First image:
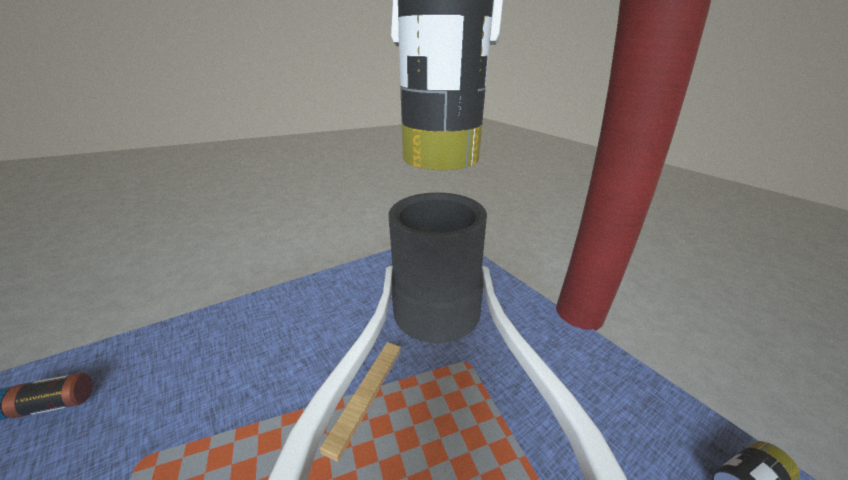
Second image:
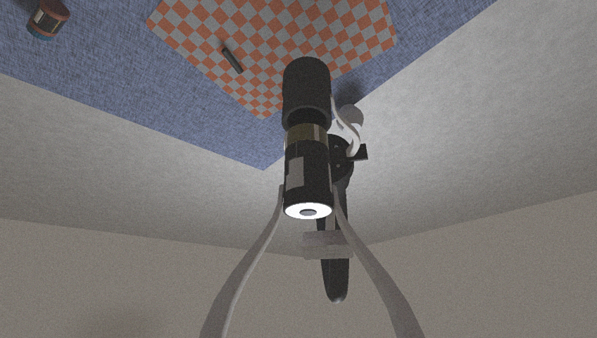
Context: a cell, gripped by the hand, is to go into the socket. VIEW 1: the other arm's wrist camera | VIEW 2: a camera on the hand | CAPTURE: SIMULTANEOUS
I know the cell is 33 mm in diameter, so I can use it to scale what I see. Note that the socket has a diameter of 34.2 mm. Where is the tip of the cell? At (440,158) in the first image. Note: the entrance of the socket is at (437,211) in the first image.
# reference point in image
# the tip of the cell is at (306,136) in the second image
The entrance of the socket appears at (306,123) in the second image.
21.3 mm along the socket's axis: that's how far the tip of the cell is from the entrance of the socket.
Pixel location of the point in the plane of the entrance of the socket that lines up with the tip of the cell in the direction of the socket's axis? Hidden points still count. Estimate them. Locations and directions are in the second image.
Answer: (306,116)

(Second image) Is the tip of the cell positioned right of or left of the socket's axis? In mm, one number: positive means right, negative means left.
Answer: 0

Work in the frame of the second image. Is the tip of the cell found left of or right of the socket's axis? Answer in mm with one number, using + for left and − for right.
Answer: 0

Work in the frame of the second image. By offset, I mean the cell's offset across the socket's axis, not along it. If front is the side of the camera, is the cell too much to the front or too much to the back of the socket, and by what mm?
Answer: Too much to the front, 9 mm.

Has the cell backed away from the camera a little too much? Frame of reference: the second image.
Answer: No

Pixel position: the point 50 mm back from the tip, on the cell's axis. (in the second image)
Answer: (307,196)

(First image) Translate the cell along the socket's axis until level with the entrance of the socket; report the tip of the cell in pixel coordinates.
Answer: (440,202)

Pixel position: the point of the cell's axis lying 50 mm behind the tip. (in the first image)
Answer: (444,18)

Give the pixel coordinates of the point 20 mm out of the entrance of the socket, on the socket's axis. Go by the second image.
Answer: (306,142)

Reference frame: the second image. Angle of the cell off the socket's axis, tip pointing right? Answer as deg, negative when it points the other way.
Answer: -1

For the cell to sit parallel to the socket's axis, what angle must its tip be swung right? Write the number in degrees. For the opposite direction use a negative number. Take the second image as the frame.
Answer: 1

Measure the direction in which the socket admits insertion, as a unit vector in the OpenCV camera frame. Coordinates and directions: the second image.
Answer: [0.02, -0.87, 0.50]

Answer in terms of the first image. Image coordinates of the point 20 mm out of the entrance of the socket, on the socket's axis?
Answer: (437,167)
